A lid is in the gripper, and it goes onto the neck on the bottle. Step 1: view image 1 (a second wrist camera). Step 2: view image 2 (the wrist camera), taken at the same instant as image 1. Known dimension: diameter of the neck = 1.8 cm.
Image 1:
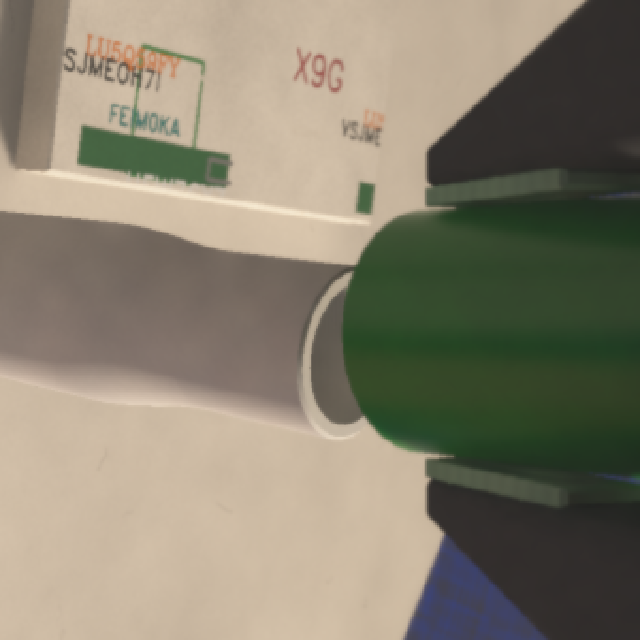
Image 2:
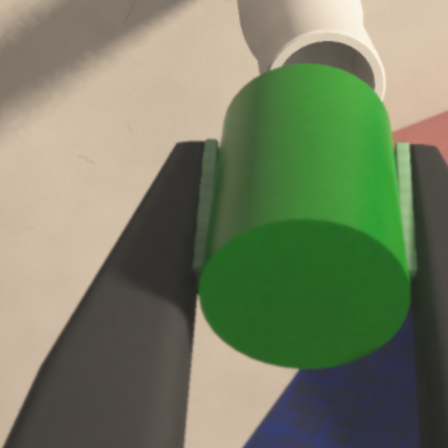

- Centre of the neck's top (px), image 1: (353, 353)
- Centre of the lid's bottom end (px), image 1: (423, 331)
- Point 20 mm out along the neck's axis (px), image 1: (540, 386)
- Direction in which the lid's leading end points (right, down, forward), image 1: [-0.56, 0.00, 0.83]
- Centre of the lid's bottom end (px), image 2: (306, 134)
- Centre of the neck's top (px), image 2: (325, 88)
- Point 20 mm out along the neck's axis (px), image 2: (345, 151)
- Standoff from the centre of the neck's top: 9.3 mm
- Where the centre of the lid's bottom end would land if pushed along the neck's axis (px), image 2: (299, 106)
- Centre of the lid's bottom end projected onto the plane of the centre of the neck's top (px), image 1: (341, 318)

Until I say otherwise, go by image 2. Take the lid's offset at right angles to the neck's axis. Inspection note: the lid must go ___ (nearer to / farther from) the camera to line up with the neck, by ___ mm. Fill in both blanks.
Nearer to, 1.6 mm

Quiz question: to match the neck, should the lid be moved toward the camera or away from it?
Toward it

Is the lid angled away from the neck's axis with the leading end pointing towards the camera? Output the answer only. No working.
Yes

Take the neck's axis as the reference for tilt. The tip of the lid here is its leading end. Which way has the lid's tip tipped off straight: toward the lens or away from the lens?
Toward the lens, by 7.0°.

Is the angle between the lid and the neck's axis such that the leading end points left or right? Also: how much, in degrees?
Right, 8.9°

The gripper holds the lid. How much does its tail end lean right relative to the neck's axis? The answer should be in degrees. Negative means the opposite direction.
-8.9
